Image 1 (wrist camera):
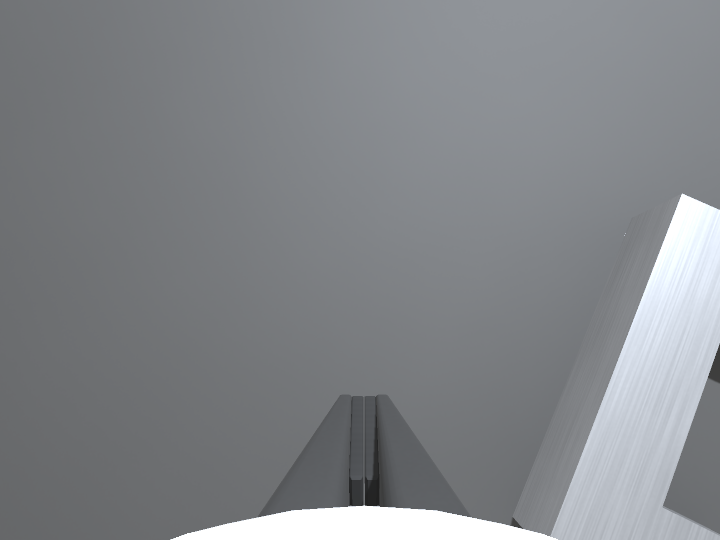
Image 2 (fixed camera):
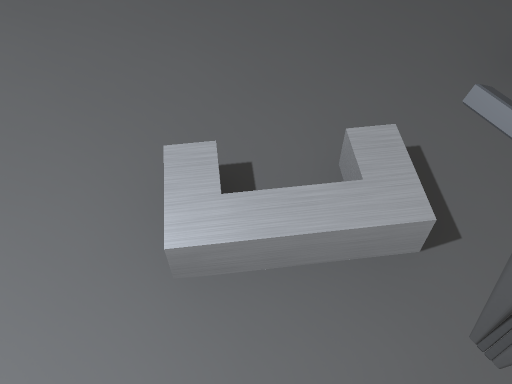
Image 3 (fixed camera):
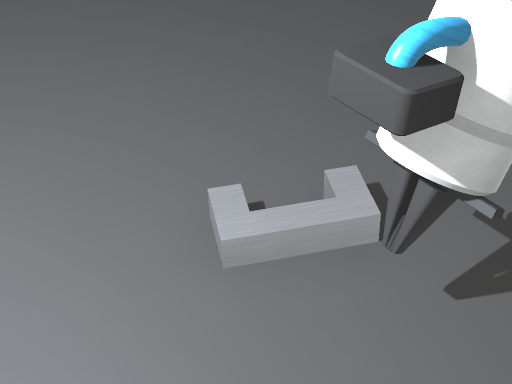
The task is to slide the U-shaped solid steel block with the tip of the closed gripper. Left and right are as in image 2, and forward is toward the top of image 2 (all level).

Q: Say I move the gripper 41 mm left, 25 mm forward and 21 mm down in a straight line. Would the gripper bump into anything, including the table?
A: No
